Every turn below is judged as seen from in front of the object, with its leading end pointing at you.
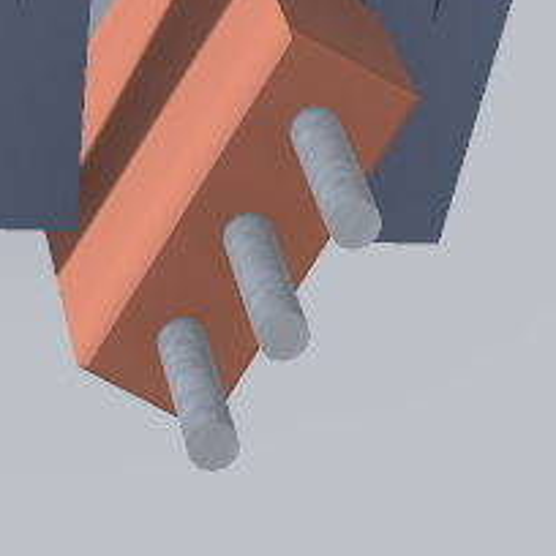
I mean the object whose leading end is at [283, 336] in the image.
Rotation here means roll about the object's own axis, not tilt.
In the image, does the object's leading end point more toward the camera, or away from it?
toward

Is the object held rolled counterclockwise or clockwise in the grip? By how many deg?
clockwise, 27°
